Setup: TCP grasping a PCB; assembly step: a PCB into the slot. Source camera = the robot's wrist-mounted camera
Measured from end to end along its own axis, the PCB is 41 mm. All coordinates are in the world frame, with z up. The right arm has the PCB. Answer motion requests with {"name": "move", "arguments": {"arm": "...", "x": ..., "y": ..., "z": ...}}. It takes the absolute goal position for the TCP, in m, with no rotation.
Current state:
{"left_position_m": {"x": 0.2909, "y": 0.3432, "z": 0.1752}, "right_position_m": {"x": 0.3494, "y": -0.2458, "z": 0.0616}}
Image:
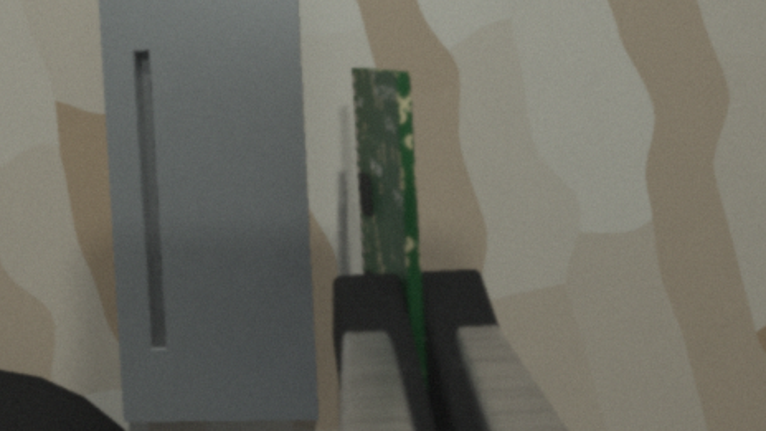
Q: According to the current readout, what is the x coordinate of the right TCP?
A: 0.3494
